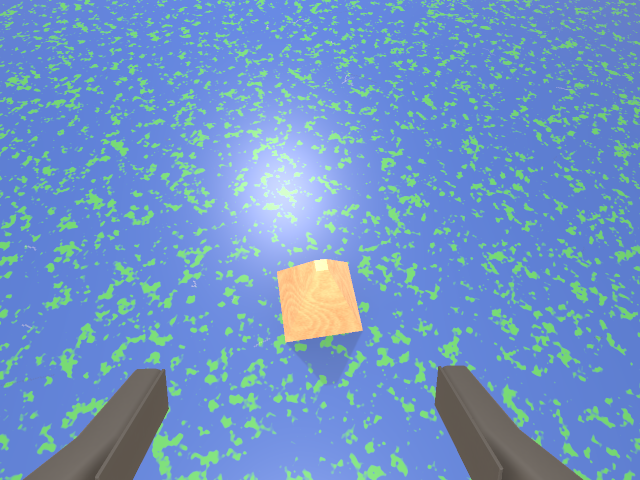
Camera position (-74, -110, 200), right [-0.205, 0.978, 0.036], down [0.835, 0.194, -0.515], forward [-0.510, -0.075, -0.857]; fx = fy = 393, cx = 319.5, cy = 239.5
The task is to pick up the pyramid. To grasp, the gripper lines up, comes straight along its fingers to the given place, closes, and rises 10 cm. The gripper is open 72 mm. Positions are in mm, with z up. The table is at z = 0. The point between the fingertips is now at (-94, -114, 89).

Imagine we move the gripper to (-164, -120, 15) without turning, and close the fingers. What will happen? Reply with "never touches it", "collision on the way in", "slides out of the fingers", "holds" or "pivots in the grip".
holds

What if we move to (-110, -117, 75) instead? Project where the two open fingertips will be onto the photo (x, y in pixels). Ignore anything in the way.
(193, 344) and (419, 342)

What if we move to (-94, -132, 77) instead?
(121, 383) and (364, 380)
